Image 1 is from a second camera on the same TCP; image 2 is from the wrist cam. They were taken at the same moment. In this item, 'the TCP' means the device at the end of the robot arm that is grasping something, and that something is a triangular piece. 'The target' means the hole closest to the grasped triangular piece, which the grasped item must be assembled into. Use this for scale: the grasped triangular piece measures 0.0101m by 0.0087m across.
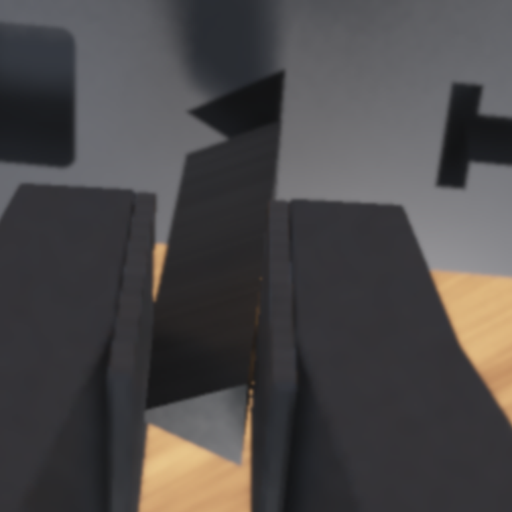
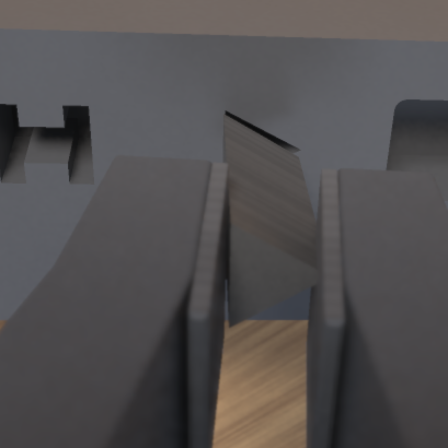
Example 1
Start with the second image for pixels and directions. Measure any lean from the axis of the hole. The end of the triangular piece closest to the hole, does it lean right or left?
It leans left.
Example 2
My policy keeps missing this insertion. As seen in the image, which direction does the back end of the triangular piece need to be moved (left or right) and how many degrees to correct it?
Left, 2 degrees
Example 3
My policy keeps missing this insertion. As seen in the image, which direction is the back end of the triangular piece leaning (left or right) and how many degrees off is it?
Right, 2 degrees
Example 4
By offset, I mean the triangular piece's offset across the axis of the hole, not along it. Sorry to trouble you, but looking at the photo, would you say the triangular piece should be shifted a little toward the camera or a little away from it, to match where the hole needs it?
away
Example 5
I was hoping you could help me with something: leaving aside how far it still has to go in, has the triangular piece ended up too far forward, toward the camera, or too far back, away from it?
forward
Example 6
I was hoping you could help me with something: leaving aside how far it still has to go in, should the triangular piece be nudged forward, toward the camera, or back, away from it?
back
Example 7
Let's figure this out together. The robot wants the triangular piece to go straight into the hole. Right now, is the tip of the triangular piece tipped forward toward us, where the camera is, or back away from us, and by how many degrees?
Back away from us, 14 degrees.
